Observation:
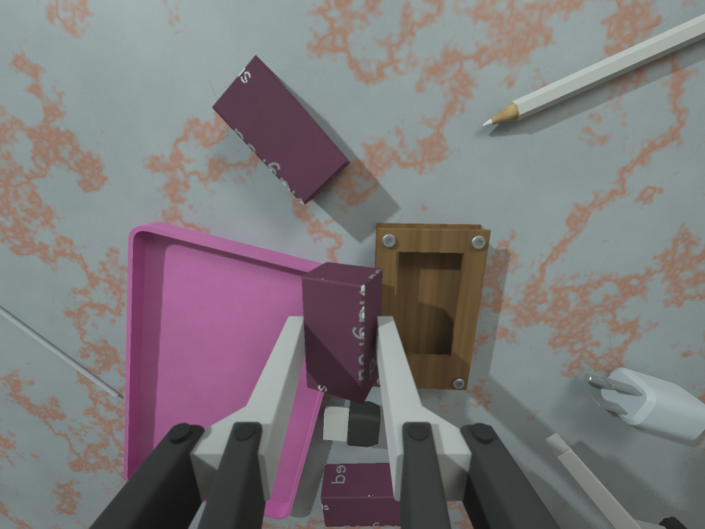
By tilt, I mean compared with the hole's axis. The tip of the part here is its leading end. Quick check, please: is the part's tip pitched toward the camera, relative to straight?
No
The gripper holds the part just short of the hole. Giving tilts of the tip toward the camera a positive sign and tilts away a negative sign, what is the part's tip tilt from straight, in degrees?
-5°
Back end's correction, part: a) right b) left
a
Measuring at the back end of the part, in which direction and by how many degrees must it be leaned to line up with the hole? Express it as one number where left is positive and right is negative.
-20°
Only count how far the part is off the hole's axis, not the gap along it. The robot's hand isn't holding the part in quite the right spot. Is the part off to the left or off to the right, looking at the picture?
It's off to the left.
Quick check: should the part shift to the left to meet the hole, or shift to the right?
It should shift to the right.
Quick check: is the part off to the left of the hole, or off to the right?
It's off to the left.
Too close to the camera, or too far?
Too close.
